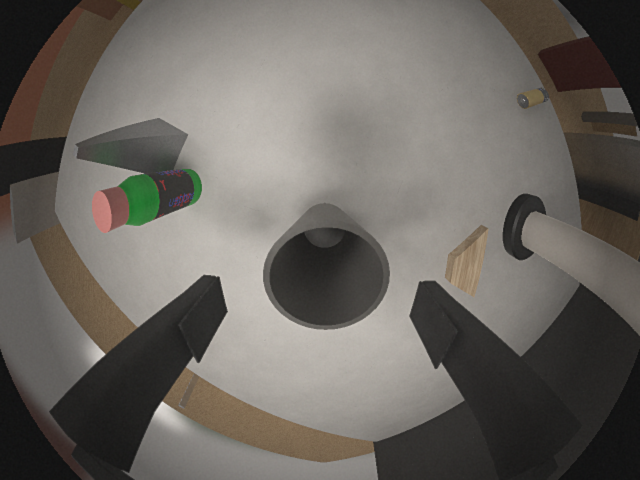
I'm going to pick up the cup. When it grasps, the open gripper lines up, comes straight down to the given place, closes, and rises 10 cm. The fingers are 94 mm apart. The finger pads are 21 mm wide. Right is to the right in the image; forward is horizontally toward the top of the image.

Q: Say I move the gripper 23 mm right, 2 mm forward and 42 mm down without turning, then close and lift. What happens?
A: A finger hits the cup on the way in.

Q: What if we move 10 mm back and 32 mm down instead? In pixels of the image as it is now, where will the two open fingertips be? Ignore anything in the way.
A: [247, 280] and [392, 283]
